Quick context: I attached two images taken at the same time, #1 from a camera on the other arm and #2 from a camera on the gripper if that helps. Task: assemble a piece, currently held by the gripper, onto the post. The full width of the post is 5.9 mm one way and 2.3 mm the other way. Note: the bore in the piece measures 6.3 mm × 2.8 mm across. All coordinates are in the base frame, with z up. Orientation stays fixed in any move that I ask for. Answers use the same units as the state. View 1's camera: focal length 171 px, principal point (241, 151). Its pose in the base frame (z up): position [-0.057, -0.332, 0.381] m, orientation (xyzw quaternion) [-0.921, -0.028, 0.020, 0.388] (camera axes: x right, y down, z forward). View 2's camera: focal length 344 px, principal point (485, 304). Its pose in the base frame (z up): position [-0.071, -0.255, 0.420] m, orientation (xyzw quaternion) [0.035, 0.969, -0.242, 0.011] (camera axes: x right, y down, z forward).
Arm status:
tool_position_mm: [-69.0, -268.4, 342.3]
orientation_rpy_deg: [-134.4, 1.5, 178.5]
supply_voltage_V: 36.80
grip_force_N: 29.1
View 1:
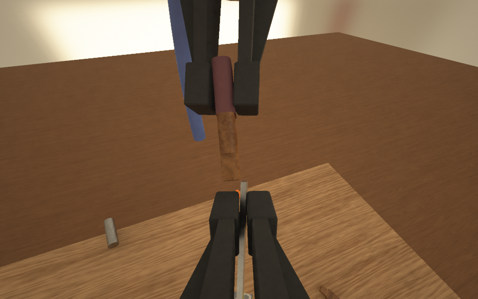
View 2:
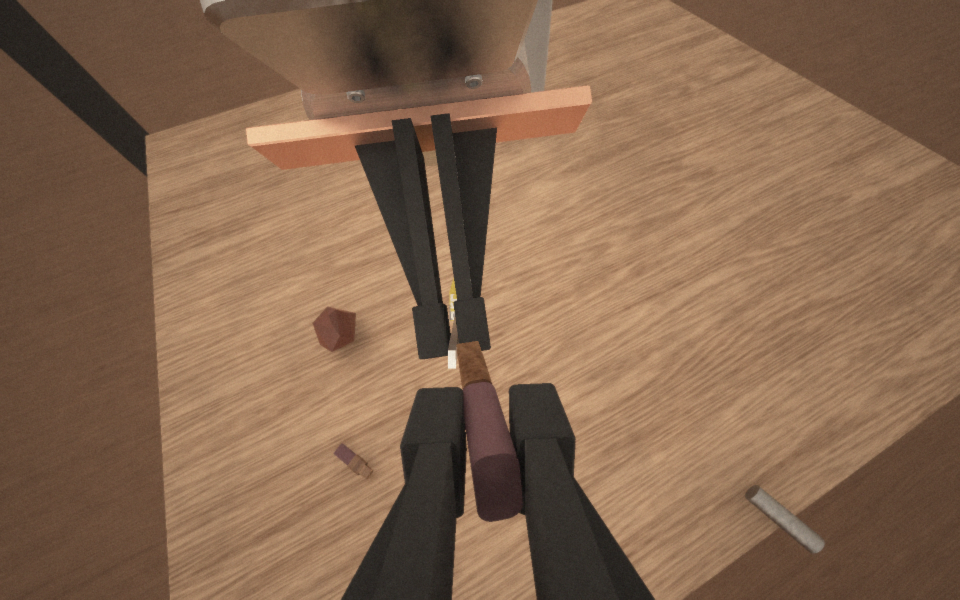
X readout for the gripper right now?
-69.0
